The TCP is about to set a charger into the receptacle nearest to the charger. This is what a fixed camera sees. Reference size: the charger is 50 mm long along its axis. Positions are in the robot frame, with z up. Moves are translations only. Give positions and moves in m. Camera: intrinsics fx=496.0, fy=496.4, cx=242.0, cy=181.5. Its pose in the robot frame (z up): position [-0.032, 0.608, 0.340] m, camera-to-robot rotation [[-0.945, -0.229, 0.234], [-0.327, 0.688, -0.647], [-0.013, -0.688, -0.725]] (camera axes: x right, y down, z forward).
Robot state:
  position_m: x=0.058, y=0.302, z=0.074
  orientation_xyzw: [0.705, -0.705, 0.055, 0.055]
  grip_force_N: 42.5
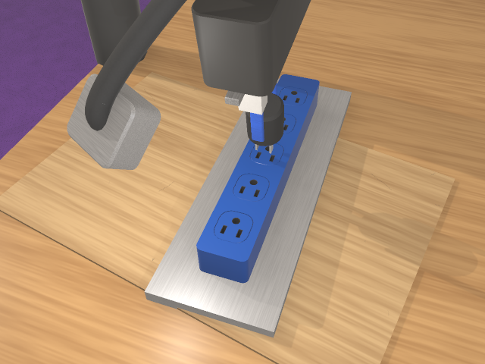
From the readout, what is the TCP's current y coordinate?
0.302 m
